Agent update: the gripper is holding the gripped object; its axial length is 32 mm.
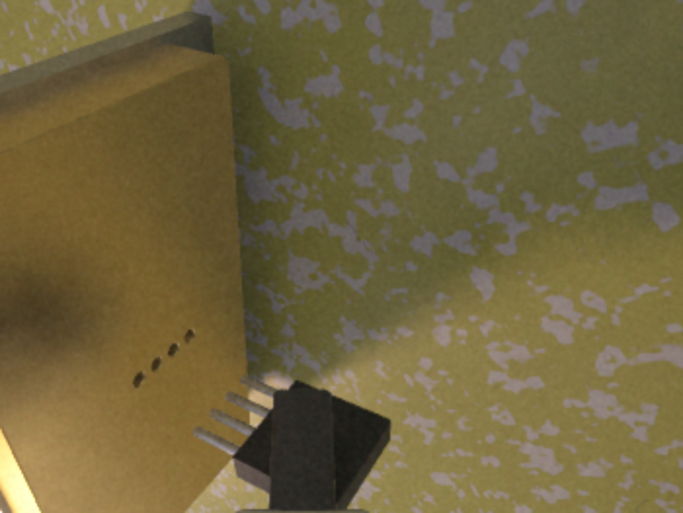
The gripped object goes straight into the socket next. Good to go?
Not yet. Tilt the gripped object's back end 2.4 deg to the far side, pivoting on its leading end. Turn it 3.8 deg clockwise, as seen from its back end. Move the gripped object 3.5 mm toward the top of the picture and 2.4 mm to the near side. Then guide it straight in.
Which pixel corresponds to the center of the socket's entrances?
(165, 357)
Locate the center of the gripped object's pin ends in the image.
(220, 404)
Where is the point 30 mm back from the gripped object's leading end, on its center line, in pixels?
(353, 466)
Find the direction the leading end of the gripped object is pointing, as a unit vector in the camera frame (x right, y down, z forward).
[-0.85, -0.33, 0.42]
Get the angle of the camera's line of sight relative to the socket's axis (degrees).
56.8 deg
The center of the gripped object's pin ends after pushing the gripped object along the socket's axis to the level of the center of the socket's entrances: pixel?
(163, 374)
